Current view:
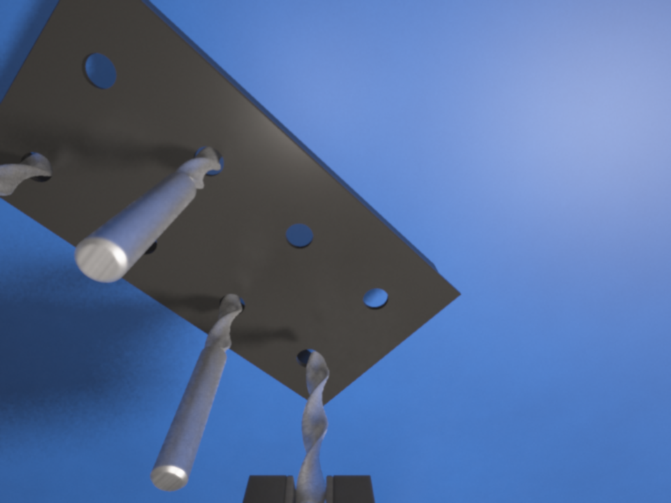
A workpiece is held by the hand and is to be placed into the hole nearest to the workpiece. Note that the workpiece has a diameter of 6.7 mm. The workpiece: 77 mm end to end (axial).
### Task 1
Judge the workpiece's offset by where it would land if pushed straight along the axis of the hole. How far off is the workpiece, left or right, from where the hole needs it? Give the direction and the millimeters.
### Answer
3.2 mm right

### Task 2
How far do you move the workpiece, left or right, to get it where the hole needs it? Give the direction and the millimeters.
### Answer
3.2 mm left

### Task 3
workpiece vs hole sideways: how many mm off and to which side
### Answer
3.2 mm, right

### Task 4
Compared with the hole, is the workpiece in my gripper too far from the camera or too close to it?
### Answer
It's too close to the camera.

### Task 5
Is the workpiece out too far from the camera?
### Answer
No

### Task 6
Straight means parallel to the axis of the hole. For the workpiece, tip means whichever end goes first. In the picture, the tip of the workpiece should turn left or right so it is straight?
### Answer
left

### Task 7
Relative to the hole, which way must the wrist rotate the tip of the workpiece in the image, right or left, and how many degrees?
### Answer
Left, 1.6 degrees

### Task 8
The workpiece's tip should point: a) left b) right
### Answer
a

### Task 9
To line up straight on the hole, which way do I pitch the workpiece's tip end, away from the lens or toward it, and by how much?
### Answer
Away from the lens, 4.5°
